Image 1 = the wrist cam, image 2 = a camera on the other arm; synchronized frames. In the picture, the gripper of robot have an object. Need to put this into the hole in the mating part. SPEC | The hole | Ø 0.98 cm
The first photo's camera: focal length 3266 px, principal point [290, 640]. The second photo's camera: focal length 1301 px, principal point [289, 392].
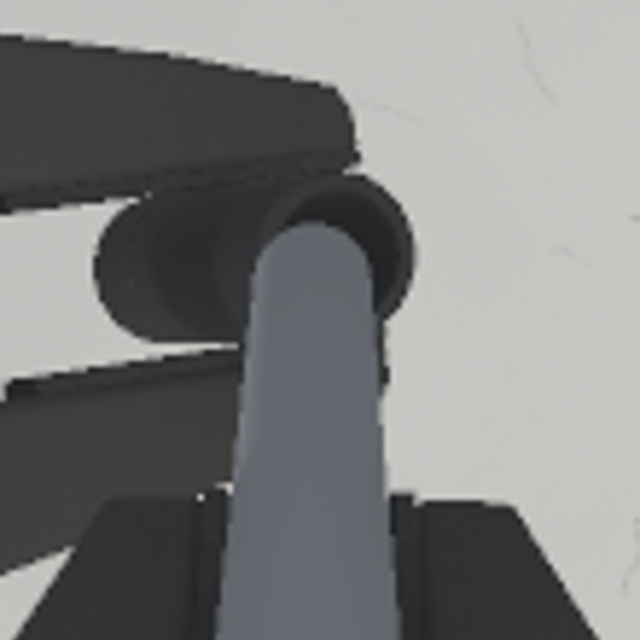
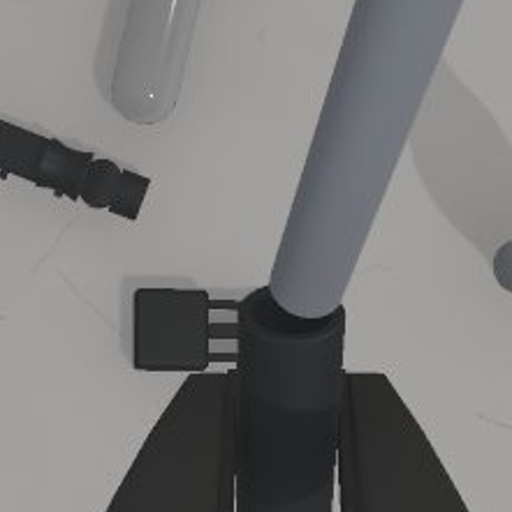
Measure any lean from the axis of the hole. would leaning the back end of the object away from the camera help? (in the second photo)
yes
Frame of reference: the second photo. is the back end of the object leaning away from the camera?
no
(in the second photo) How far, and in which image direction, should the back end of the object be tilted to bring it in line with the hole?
10° to the left
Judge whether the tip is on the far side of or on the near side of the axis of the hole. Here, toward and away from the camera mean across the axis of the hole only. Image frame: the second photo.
near side
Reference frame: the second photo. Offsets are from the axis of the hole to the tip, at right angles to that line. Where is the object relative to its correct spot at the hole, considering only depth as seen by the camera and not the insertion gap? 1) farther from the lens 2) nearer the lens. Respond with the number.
2
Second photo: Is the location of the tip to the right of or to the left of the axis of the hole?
right
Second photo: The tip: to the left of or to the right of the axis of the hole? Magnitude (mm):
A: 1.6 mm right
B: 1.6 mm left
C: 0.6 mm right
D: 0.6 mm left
A
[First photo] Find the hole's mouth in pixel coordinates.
[339, 255]
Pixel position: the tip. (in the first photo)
[312, 281]
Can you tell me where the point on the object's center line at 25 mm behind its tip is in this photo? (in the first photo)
[311, 353]
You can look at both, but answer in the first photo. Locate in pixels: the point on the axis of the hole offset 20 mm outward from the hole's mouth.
[447, 246]
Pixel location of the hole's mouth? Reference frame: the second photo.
[291, 310]
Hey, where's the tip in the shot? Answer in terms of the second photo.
[306, 285]
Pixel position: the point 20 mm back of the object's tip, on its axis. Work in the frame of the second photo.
[346, 173]
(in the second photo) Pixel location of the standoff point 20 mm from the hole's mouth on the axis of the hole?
[297, 156]
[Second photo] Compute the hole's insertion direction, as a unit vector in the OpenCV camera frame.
[-0.03, 0.79, 0.61]
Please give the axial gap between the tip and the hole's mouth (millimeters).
6.8 mm
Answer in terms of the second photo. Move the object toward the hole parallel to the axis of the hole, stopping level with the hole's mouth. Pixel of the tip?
[304, 335]
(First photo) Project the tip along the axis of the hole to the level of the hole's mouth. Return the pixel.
[279, 283]
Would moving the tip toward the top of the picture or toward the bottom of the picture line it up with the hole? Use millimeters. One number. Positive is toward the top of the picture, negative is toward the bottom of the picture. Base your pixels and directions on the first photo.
1.8
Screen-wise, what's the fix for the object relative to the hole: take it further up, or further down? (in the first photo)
Take it further up on the screen.
